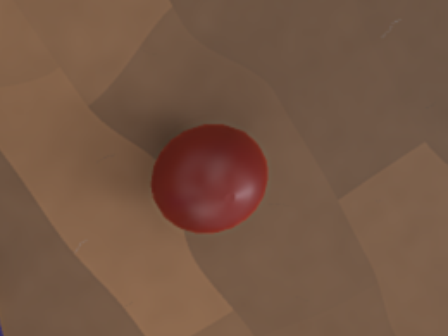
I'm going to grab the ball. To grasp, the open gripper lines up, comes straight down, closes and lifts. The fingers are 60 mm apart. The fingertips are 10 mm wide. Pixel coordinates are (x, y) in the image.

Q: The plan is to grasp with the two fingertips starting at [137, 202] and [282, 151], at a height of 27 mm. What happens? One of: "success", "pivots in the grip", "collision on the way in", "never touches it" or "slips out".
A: success
